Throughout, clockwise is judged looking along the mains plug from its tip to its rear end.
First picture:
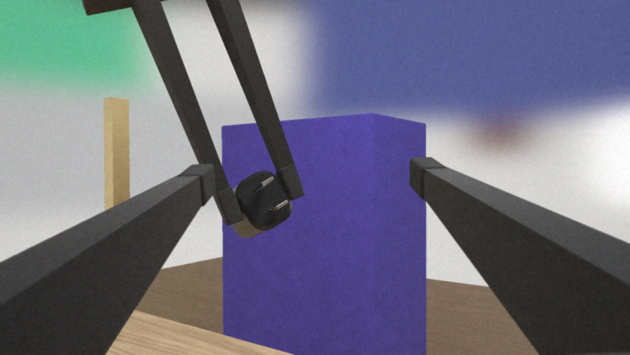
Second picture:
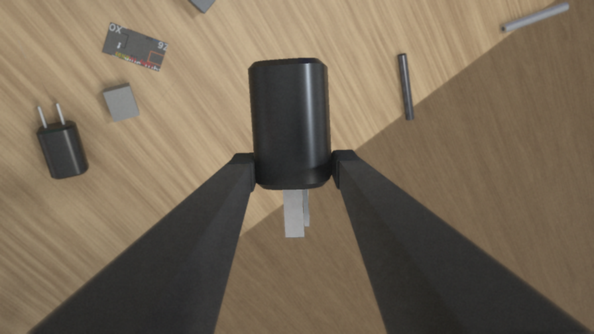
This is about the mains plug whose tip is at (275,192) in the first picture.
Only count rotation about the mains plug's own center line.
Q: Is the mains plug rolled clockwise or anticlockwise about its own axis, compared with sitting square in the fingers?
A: Anticlockwise
